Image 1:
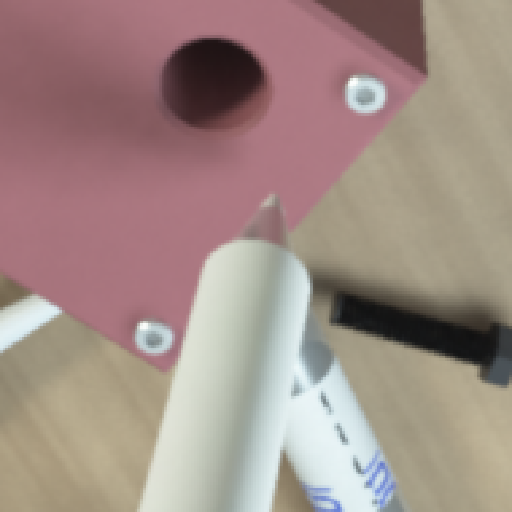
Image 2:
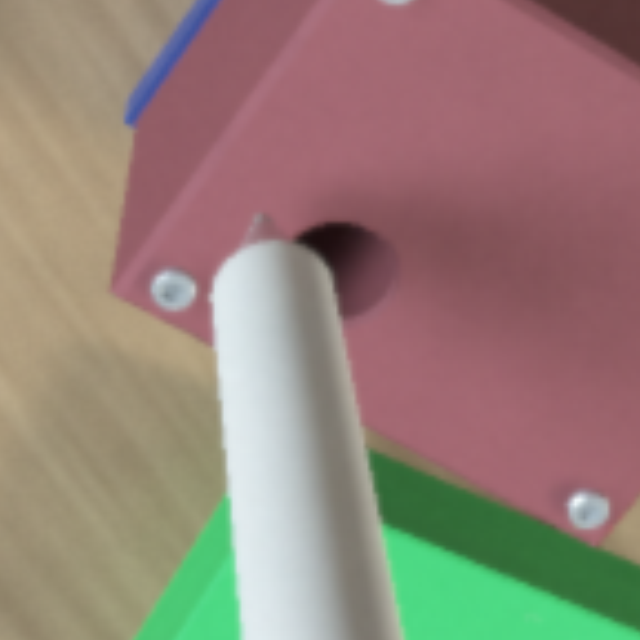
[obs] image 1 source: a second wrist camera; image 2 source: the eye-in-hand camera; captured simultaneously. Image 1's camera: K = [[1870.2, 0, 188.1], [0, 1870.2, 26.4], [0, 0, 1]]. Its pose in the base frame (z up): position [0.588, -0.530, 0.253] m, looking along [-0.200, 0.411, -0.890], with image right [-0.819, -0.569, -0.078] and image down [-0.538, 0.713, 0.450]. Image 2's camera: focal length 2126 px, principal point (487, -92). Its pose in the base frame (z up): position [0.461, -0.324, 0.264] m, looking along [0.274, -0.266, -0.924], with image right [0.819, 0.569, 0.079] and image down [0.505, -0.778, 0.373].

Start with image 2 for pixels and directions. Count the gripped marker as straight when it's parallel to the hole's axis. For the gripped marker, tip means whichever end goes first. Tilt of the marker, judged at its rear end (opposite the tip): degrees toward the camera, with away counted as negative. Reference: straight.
3°
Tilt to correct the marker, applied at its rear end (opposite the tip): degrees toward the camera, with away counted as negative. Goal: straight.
-3°
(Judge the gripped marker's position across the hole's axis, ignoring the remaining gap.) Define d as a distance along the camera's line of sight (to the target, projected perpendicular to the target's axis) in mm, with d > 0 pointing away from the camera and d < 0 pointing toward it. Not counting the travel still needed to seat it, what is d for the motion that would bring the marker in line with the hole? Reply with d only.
11
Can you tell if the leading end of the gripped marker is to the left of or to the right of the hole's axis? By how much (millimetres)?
9 mm left
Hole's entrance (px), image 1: (212, 88)
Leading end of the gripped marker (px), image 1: (274, 198)
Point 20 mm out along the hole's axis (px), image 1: (200, 172)
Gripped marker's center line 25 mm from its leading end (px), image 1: (246, 325)
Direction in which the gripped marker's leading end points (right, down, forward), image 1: [0.17, -0.49, 0.86]
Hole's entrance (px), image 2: (336, 275)
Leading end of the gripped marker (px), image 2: (261, 217)
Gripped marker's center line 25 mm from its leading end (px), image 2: (278, 333)
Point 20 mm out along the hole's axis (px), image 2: (339, 374)
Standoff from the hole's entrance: 6 mm
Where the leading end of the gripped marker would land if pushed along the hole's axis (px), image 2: (262, 189)
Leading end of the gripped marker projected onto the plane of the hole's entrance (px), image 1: (276, 171)
